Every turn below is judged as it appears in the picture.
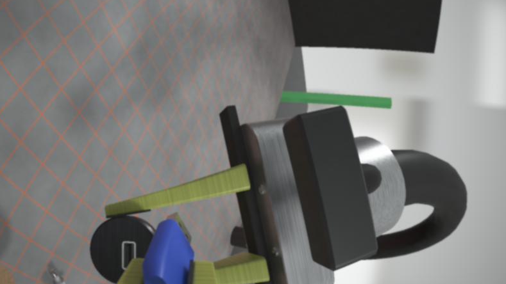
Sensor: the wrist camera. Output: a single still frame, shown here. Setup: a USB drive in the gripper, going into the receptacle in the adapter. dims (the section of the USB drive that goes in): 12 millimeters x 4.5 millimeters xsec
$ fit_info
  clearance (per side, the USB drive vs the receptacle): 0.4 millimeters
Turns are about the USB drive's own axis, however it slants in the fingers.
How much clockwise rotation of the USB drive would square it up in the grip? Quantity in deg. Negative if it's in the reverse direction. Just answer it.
27.2
